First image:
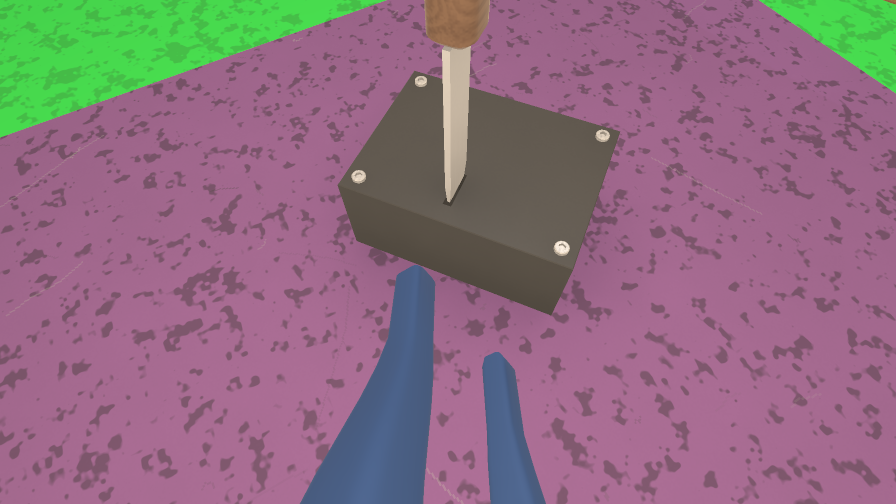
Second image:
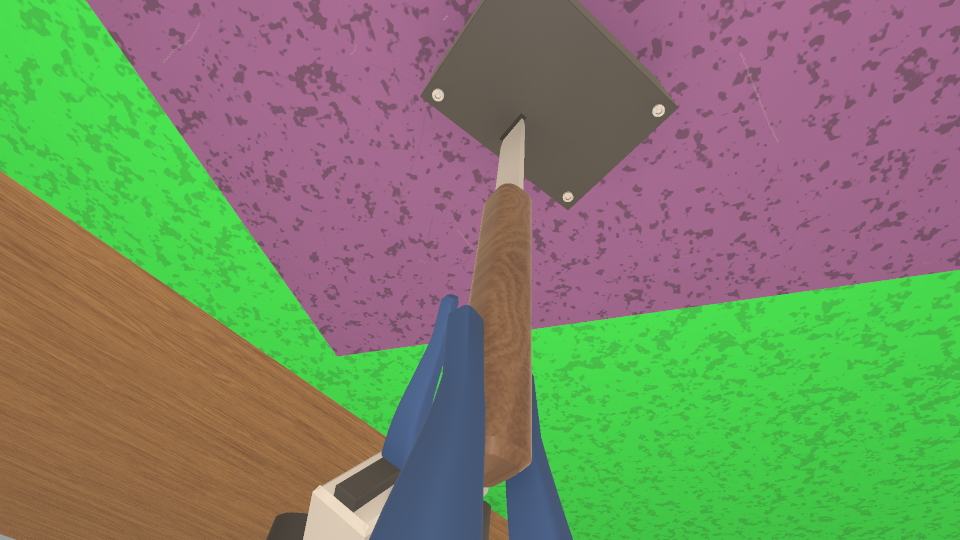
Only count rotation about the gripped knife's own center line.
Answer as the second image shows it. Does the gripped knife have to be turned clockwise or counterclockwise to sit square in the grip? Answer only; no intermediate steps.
clockwise
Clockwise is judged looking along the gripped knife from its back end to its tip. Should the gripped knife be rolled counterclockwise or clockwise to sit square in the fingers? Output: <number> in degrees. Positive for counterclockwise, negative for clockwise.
-18
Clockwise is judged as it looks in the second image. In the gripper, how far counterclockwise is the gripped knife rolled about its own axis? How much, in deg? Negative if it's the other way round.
18
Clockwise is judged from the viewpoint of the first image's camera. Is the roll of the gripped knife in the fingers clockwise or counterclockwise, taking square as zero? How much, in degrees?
18° counterclockwise
